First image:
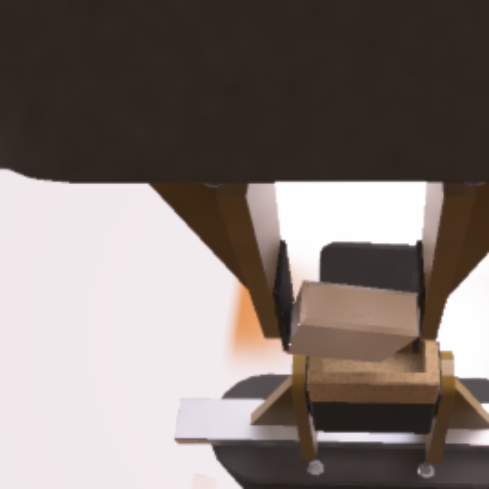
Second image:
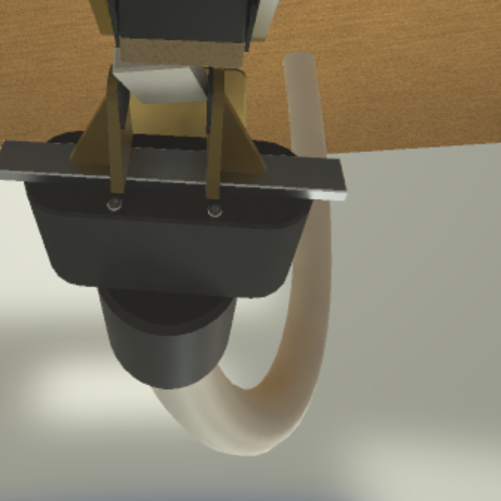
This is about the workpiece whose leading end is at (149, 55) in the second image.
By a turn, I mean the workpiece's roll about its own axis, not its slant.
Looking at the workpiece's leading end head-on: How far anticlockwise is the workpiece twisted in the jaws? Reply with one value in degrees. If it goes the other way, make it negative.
3

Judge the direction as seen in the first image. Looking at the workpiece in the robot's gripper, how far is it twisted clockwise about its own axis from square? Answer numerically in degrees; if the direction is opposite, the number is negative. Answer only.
3
